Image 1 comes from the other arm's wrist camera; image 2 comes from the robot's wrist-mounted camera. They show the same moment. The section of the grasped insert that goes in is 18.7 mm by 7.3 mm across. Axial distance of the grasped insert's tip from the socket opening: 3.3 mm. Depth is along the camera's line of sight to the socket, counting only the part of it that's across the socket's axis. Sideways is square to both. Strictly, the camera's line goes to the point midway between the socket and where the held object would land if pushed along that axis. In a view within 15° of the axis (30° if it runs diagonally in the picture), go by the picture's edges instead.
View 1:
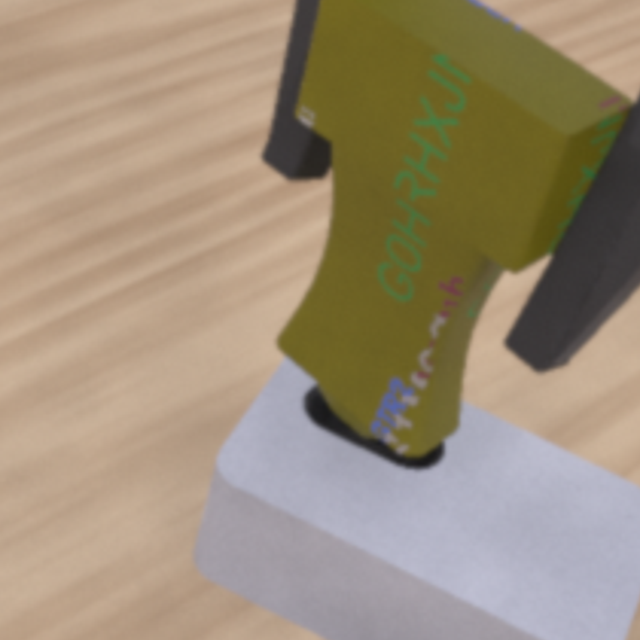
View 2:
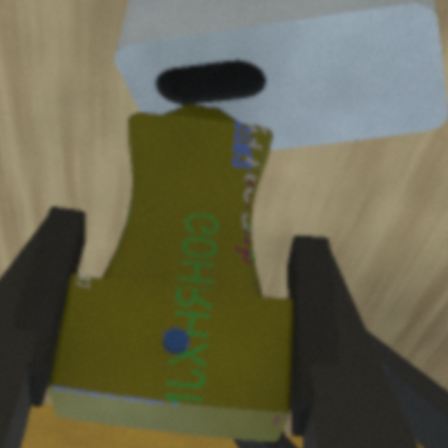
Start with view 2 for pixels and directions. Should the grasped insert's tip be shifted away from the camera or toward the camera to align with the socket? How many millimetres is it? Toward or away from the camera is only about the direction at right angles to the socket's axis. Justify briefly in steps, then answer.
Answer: View 2: tip at (202,110), socket at (210,83)
View 1: tip at (354,418), socket at (374,424)
Let g be the gap along the axis, d the offset away from view 2's camera, and s the offset to the right in view 2
s ≈ -0.8 mm
In view 2 it looks 5.7 mm out along the axis: 0.74 g + 0.67 d = 5.7
In view 1 it looks -0.2 mm out along the axis: 0.73 g - 0.59 d - 0.33 s = -0.2
Solving: g = 3.3 mm, d = 4.9 mm
Answer: toward, 4.9 mm
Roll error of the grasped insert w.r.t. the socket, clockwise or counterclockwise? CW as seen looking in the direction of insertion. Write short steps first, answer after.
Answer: Across its tip, its midline runs from (182,108) to (222,112)
Matched to the socket, that would run from (183,112) to (221,108)
So it's rolled about 21° clockwise
Answer: clockwise
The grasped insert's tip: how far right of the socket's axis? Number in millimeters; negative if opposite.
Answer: -0.8
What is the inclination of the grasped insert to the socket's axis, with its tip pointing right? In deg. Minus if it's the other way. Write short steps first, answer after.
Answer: Tip at (202,110)
50 mm back along its center line: (176,338)
If it were straight, that would be at (172,338)
The difference has a component of 3.9 px right
At about 6.11 px/mm, that's 3.9 / 6.11 = 0.6 mm
Its tail end leans asin(0.6 / 50) = 1° that way, so its tip points left
Answer: -1
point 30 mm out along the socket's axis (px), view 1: (426,269)
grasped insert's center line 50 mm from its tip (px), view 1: (448,135)
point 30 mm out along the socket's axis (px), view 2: (194,208)
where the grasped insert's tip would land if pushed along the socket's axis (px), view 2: (204,98)
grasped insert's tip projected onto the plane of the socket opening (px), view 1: (349,434)
